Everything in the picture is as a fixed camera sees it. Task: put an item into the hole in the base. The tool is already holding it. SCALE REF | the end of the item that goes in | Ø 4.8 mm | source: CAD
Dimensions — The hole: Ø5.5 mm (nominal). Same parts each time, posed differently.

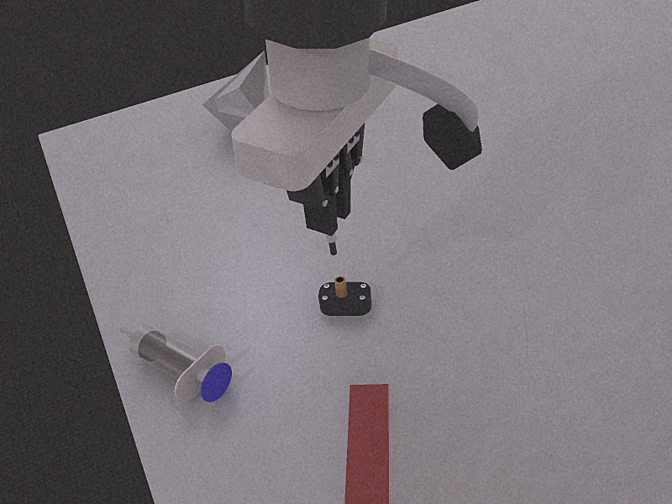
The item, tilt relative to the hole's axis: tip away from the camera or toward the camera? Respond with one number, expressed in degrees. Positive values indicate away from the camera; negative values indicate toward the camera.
2

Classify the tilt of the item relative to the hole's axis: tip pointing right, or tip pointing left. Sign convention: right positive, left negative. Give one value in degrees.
1

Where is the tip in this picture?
(333, 253)

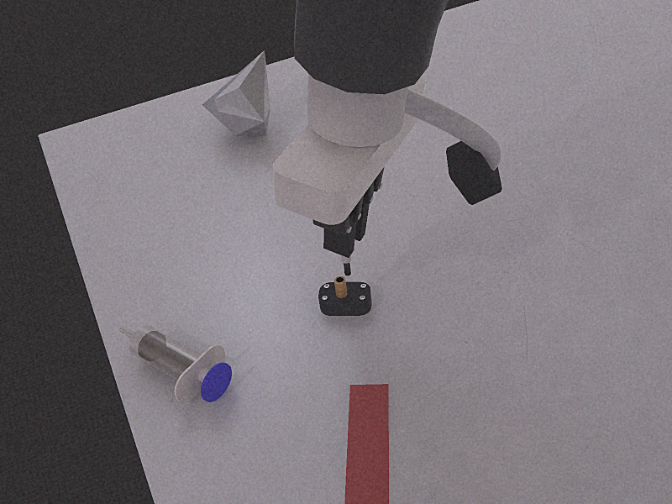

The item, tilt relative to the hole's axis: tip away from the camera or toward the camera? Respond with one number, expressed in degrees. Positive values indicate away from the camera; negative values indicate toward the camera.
0

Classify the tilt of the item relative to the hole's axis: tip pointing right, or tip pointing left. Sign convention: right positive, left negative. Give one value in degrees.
0

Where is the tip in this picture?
(347, 273)

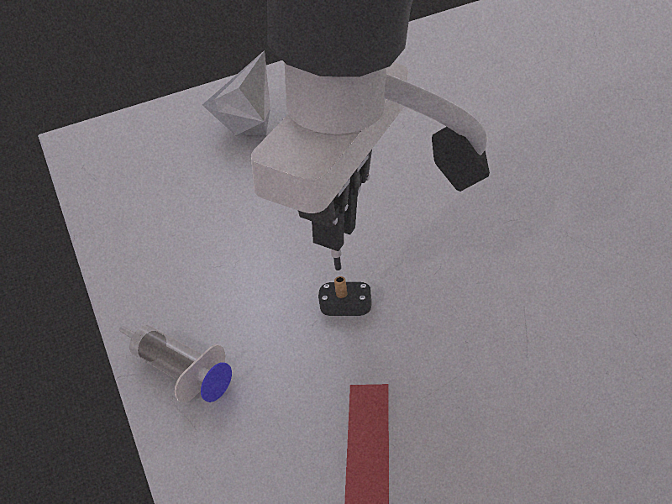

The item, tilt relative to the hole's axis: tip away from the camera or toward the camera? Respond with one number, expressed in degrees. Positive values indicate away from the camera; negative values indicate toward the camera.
0

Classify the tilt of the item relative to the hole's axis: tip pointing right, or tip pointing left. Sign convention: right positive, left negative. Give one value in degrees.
0

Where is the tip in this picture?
(338, 268)

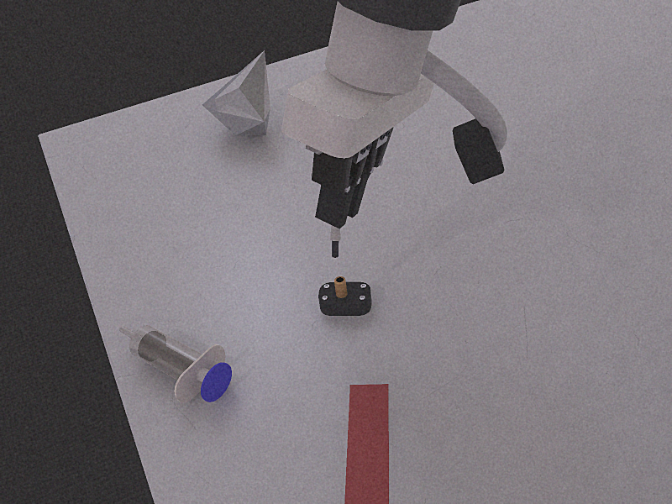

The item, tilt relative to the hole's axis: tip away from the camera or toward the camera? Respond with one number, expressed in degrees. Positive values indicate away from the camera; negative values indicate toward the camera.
-14

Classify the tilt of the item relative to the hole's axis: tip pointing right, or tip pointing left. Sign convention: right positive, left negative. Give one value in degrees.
-8

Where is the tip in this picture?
(335, 256)

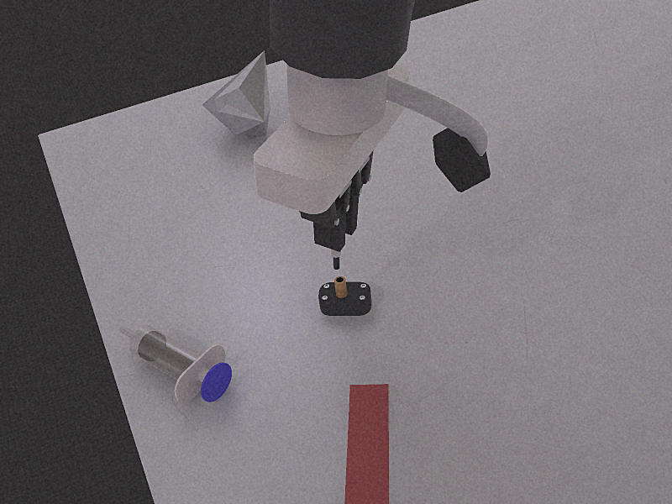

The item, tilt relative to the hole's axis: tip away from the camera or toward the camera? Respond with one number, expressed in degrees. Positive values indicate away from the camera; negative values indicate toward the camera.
3

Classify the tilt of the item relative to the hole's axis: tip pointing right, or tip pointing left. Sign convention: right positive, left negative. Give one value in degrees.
-4

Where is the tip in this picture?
(336, 267)
